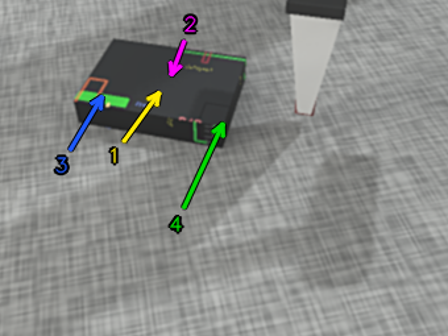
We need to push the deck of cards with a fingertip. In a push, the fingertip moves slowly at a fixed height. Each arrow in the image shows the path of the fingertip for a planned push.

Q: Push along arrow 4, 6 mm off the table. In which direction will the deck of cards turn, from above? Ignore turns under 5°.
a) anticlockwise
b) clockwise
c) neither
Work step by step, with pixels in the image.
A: The push goes from [184, 207] to [222, 124].
In the image, it goes mostly up.
The center of mass is at [164, 89].
The push's line passes right of the center of mass.
Pushing up, right of the center of mass, turns it counterclockwise.
Answer: a
